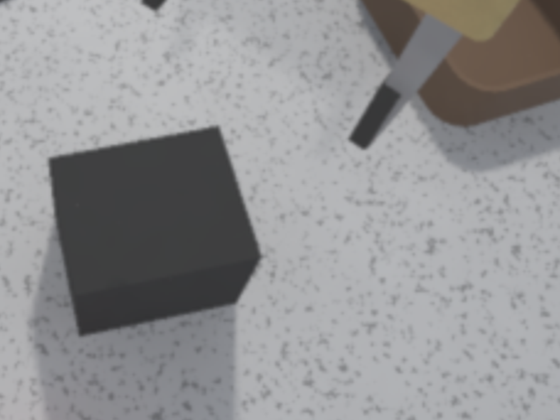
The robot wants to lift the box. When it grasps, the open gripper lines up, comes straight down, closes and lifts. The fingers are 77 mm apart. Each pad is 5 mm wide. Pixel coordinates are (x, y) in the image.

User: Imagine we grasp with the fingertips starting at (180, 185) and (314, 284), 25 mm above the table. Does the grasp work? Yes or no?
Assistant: No
